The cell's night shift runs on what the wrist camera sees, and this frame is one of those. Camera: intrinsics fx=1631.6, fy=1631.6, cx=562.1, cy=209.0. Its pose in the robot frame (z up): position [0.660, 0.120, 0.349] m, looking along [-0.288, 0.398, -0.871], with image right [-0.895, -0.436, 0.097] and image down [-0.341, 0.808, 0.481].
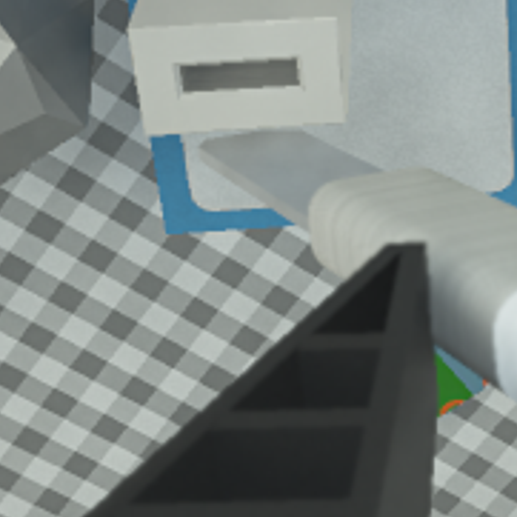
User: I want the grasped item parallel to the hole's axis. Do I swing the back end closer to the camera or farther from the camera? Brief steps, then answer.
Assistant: Tip at (237, 137)
50 mm back along its center line: (340, 195)
If it were straight, that would be at (207, 314)
The difference has a component of 118.2 px closer to the camera
At about 6.9 px/mm, that's 118.2 / 6.9 = 17.1 mm
Its back end leans asin(17.1 / 50) = 20° that way, so its tip points farther from the camera
Answer: farther
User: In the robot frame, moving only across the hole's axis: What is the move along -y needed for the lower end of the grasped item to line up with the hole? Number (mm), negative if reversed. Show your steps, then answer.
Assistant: Move right ≈ -1.3 mm, along [-0.98, -0.20, 0.00]
Move farther from the camera ≈ -4.1 mm, along [-0.20, 0.98, 0.00]
y: -1.3 × -0.2 + -4.1 × 0.98 = -3.8 mm
Answer: 3.8
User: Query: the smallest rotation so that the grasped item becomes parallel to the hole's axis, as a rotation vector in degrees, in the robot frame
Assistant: [-23, 12, 0]
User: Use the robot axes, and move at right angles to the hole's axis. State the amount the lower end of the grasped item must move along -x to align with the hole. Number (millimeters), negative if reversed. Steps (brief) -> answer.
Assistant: Move right ≈ -1.3 mm, along [-0.98, -0.20, 0.00]
Move farther from the camera ≈ -4.1 mm, along [-0.20, 0.98, 0.00]
x: -1.3 × -0.98 + -4.1 × -0.2 = 2.1 mm
Answer: -2.1
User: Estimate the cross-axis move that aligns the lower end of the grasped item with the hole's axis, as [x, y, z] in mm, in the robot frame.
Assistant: [2.1, -3.8, 0.0]
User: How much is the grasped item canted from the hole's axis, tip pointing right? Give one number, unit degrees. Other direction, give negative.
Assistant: -16
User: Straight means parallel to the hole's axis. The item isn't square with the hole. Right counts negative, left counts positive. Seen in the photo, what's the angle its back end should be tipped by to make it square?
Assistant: 16°
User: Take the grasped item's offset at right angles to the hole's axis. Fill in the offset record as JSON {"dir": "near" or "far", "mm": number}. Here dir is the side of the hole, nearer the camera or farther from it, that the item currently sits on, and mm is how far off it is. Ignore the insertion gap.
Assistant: {"dir": "far", "mm": 4.1}
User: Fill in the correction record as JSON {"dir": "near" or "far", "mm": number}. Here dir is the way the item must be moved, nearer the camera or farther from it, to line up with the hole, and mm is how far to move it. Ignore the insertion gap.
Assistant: {"dir": "near", "mm": 4.1}
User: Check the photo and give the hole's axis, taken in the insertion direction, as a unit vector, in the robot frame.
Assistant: [0.00, 0.00, -1.00]
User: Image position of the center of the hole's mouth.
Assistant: (239, 78)
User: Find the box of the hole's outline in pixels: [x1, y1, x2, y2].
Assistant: [178, 61, 299, 95]
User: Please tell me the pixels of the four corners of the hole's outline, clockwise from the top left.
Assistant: (178, 68), (296, 61), (299, 87), (182, 95)
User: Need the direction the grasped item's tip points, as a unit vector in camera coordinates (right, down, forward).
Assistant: [-0.43, -0.18, 0.88]
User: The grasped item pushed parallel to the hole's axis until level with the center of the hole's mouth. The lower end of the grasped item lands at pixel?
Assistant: (243, 102)
